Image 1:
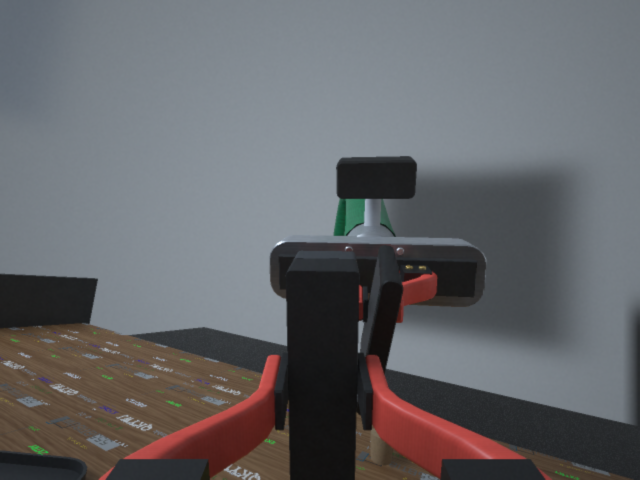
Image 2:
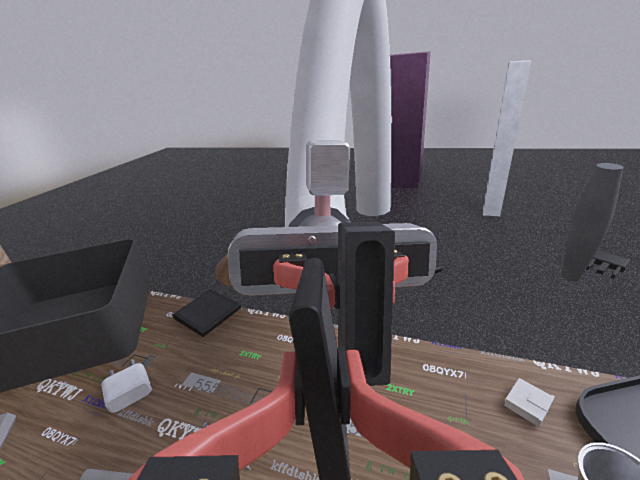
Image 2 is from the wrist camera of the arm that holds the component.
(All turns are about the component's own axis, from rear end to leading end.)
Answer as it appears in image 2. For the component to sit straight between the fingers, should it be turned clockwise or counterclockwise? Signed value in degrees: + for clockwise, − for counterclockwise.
9
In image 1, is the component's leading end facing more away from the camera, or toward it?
Toward
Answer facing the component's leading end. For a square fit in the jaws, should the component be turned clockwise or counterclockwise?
Counterclockwise
